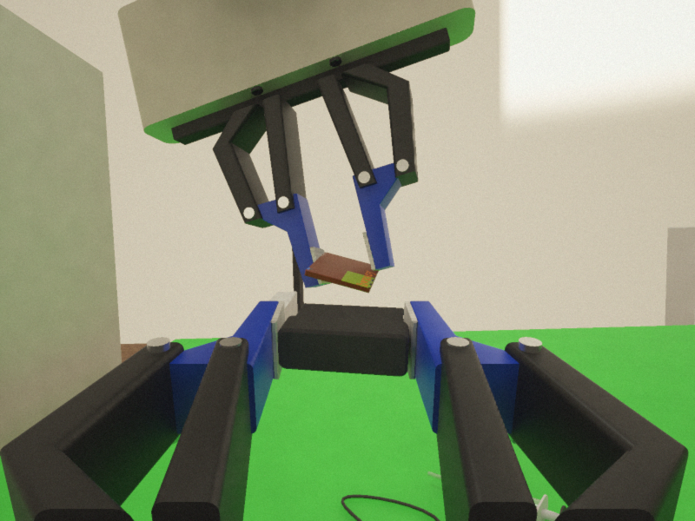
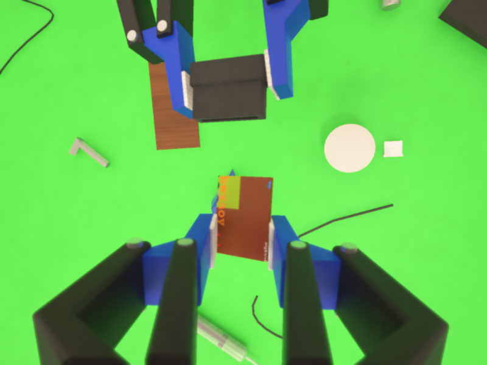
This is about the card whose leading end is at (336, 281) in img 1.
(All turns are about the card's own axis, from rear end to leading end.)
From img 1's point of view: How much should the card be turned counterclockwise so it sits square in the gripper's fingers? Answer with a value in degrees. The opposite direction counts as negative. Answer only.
30.1
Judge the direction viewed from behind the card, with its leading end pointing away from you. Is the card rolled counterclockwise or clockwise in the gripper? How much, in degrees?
Counterclockwise, 30.1 degrees
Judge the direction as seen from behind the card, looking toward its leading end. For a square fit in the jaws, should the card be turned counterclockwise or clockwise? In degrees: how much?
Clockwise, 30.1 degrees
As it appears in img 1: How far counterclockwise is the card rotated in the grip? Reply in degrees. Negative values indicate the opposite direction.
-30.1
